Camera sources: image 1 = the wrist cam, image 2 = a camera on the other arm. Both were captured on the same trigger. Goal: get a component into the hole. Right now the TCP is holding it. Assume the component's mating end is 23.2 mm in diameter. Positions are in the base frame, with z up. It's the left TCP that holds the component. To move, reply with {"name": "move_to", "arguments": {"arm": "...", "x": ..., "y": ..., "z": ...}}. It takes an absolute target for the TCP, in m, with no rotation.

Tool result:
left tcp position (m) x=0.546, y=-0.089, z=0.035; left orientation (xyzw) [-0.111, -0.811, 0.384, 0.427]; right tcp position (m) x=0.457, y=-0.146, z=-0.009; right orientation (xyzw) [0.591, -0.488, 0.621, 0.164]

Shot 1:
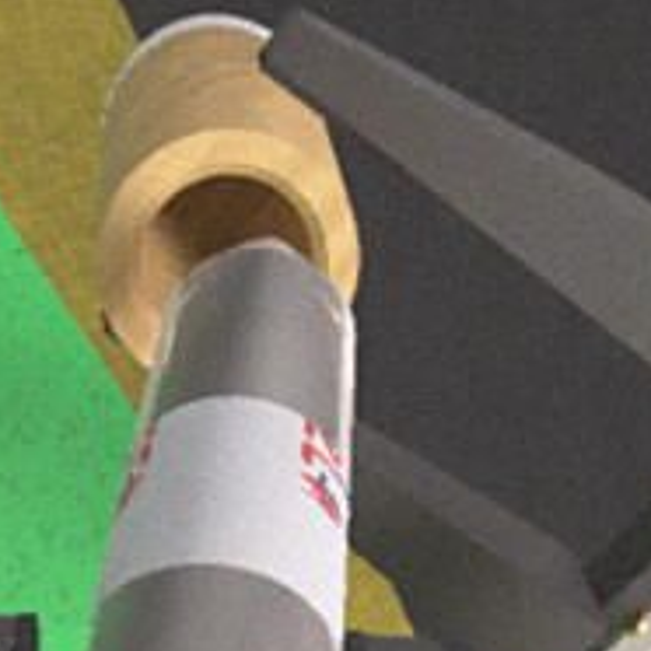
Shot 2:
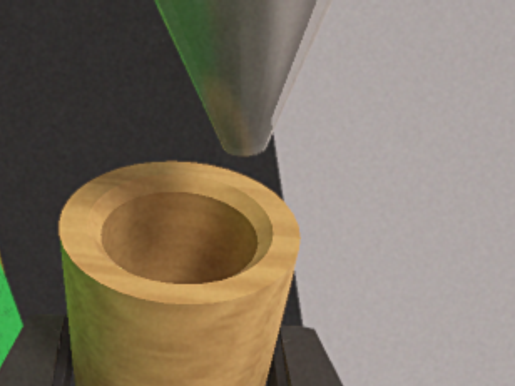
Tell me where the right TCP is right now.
x=0.457, y=-0.146, z=-0.009
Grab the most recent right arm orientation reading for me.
[0.591, -0.488, 0.621, 0.164]
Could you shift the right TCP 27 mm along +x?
{"name": "move_to", "arguments": {"arm": "right", "x": 0.484, "y": -0.146, "z": -0.009}}
